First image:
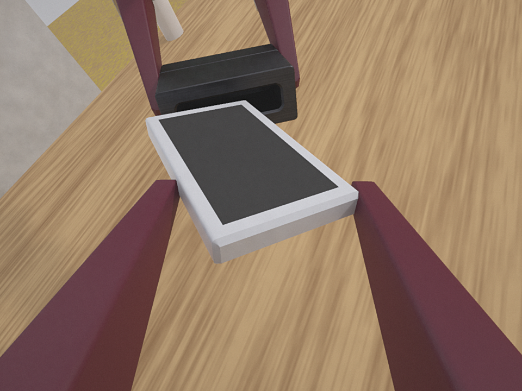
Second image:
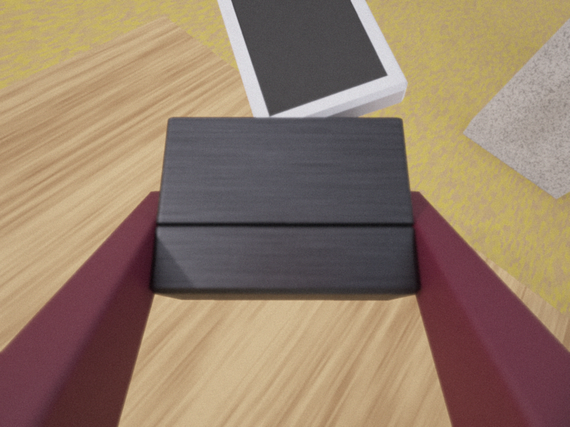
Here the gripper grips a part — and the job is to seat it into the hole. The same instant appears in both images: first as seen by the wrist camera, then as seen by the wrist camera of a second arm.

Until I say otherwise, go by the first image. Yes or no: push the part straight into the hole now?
No. Swing the part's rear end 17° left and 3° to the near side, pivoting on its leading end. Twist it 8° counterclockwise, as seen from its rear end. Shift the part 13.9 mm right. Then push it straight in.

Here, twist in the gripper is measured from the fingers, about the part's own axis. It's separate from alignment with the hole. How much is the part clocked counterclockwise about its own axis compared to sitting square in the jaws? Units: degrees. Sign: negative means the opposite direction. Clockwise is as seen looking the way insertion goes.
-1

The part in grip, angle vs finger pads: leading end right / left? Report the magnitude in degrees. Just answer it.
Left, 28°
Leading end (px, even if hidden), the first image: (198, 116)
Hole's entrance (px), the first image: (230, 107)
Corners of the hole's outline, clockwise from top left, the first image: (174, 105), (280, 84), (282, 108), (182, 129)
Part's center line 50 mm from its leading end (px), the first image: (251, 178)
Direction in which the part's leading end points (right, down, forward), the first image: [-0.46, -0.55, 0.70]
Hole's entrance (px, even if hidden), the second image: (285, 140)
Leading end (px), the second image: (334, 119)
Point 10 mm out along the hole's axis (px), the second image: (285, 109)
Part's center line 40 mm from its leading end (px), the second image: (293, 19)
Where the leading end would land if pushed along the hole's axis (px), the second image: (335, 138)
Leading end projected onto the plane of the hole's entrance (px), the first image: (198, 111)
